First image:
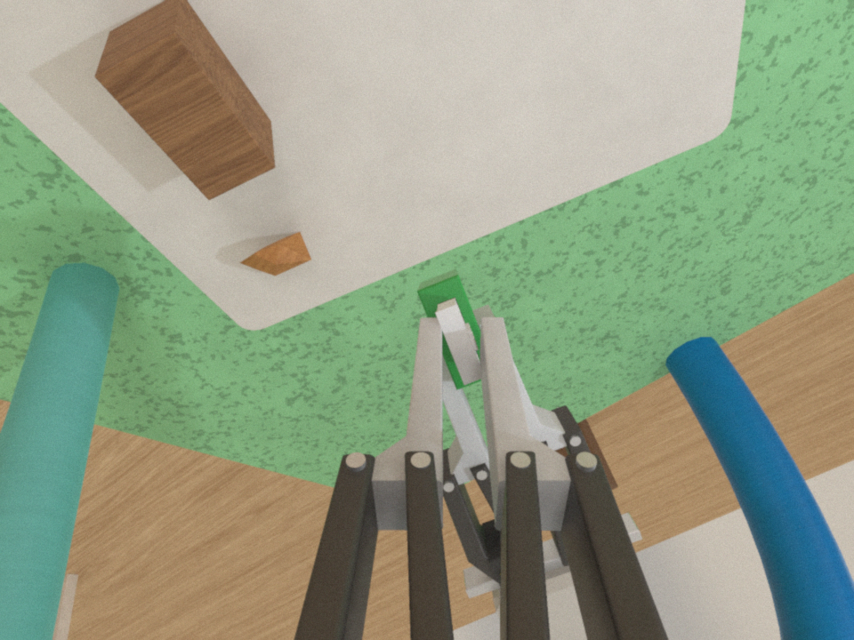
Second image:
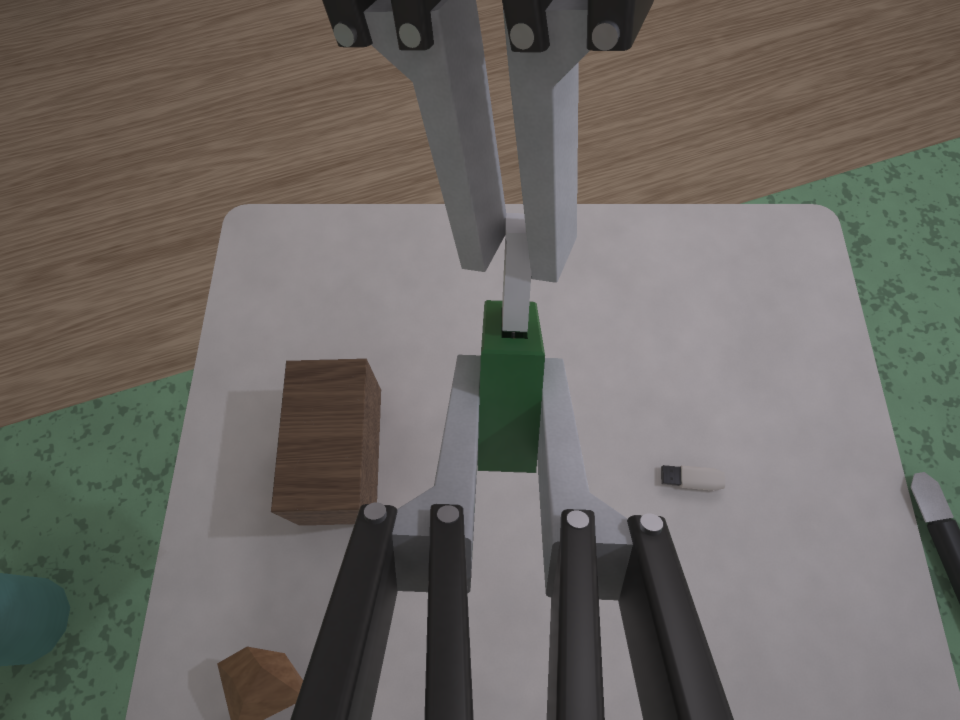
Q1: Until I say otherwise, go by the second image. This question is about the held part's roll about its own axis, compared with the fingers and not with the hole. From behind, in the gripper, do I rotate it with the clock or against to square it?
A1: with
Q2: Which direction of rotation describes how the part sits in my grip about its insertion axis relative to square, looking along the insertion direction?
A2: Counterclockwise
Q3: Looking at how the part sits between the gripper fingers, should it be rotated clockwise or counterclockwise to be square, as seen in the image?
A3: Clockwise
